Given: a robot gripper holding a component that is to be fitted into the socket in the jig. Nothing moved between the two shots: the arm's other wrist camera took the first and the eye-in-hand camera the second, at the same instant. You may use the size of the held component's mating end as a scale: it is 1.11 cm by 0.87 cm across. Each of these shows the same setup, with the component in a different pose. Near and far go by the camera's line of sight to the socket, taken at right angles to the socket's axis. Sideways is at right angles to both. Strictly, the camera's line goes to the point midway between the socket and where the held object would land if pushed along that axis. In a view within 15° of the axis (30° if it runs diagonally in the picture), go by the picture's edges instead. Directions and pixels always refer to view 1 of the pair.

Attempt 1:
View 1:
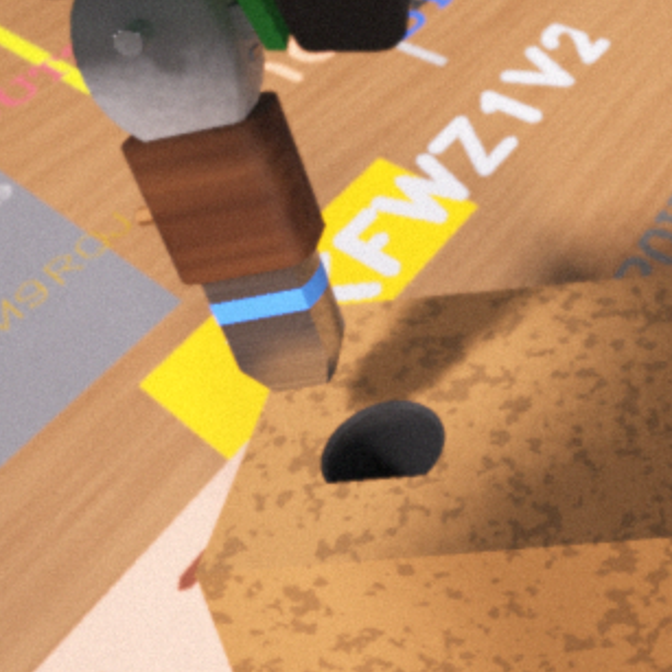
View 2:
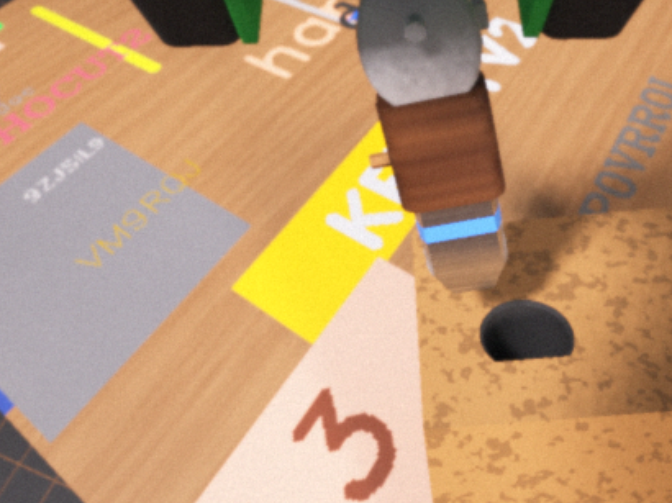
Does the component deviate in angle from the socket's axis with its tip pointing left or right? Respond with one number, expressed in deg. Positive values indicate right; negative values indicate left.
5

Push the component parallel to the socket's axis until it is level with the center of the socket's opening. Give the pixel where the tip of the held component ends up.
(323,439)

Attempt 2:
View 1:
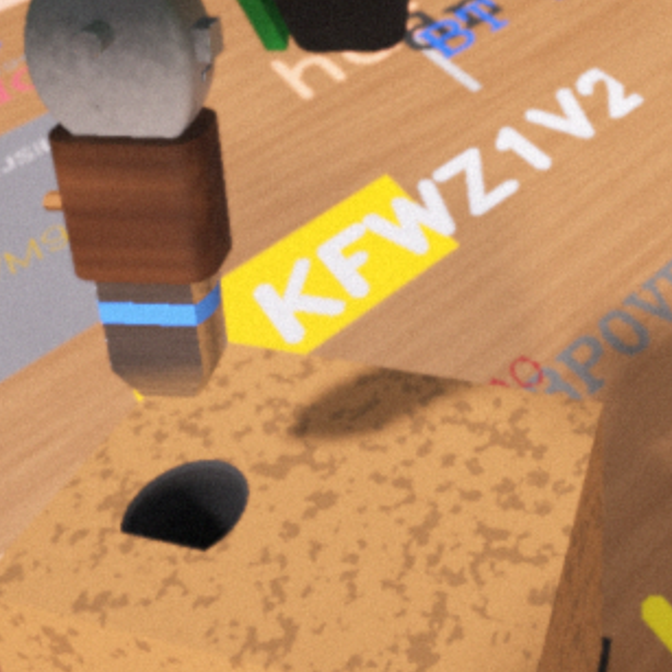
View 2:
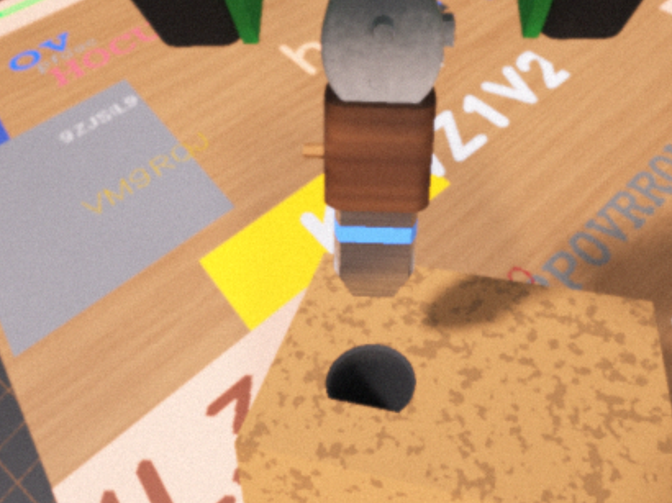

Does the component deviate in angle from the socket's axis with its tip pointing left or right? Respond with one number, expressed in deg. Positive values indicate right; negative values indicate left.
-3

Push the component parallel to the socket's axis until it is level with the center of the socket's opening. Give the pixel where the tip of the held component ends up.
(200,490)

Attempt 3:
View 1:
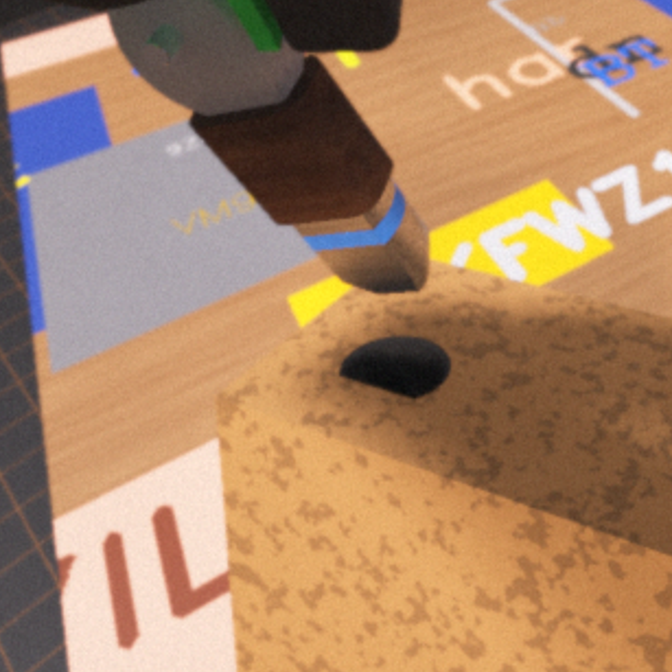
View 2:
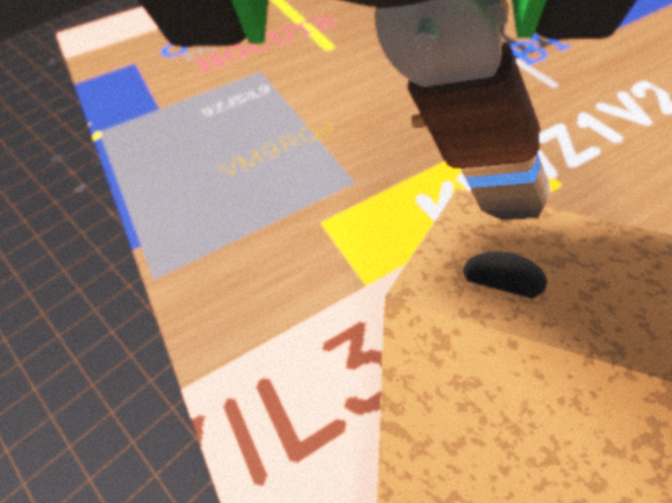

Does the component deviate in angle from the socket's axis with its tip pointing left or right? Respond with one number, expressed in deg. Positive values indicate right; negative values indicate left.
27

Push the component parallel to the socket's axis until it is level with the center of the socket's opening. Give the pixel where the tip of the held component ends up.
(404,373)
